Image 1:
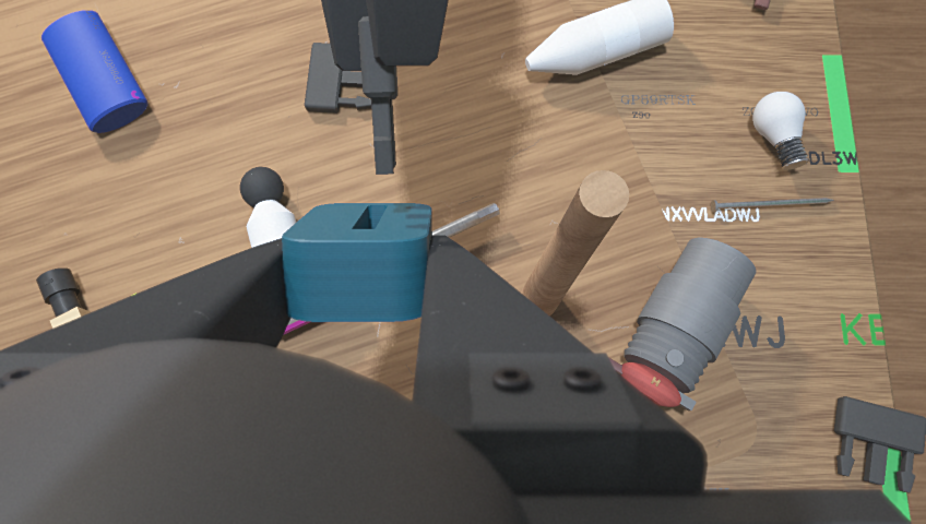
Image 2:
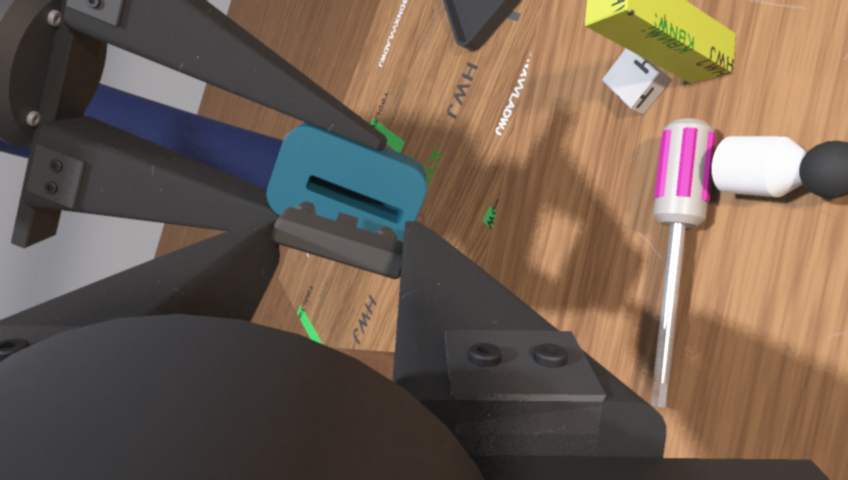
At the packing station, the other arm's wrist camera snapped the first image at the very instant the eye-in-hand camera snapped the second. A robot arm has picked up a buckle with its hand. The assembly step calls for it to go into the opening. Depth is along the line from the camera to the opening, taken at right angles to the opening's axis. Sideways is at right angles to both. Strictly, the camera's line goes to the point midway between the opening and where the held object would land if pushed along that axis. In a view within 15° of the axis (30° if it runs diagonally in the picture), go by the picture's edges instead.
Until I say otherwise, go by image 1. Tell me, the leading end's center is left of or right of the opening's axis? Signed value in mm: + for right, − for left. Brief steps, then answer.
Leading end at (386, 169), opening at (371, 216)
Gap along the axis ≈ 11.6 mm
Pushed straight in, it lands at (387, 216)
Its miss has a component of 16.7 px right
Scale that way ≈ 4.05 px/mm
Offset = 16.7 / 4.05 = 4.1 mm
Final answer: 4.1
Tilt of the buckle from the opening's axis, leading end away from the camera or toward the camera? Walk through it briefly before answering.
If it were straight, the buckle would be seen about 84° from end-on
It's seen about 86° from end-on
Its tail end leans 86 - 84 = 2° away from the camera, so its leading end points toward the camera
Final answer: toward
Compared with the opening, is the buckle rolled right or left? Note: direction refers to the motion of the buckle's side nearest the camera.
right
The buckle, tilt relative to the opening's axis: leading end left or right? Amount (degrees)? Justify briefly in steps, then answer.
Leading end at (386, 169)
20 mm back along its center line: (381, 84)
If it were straight, that would be at (385, 84)
The difference has a component of 3.3 px left
At about 4.23 px/mm, that's 3.3 / 4.23 = 0.8 mm
Its tail end leans asin(0.8 / 20) = 2° that way, so its leading end points right
Final answer: right, 2 degrees
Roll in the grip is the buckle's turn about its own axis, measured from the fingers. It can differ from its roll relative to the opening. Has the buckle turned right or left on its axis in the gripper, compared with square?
left
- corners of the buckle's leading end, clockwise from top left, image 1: (381, 165), (396, 164), (393, 174), (375, 174)
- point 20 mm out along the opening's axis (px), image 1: (368, 134)
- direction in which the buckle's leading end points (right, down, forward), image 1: [0.04, 0.98, 0.21]
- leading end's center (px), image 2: (347, 220)
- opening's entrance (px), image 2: (355, 199)
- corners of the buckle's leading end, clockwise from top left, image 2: (304, 200), (392, 228), (388, 239), (301, 212)
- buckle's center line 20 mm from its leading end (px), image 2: (342, 237)
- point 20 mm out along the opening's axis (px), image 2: (348, 215)
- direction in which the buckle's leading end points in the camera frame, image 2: [-0.03, -0.27, 0.96]
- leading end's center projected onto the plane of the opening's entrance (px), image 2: (350, 210)
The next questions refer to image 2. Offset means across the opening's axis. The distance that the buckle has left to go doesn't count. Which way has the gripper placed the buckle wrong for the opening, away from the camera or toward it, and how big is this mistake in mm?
Away from the camera, 4.2 mm.
